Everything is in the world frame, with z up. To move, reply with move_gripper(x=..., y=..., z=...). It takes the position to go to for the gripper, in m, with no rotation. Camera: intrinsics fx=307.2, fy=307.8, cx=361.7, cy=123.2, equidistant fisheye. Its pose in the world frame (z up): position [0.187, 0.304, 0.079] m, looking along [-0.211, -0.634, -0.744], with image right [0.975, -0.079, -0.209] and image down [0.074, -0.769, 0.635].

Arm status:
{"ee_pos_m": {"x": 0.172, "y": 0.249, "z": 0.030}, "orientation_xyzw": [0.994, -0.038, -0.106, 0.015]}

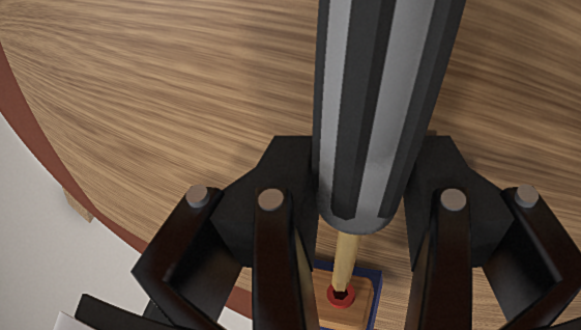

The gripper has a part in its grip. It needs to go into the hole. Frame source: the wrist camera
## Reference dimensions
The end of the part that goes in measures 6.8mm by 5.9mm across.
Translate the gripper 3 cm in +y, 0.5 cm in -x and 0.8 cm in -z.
move_gripper(x=0.167, y=0.279, z=0.022)
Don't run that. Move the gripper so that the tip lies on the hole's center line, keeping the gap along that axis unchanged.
move_gripper(x=0.171, y=0.249, z=0.030)
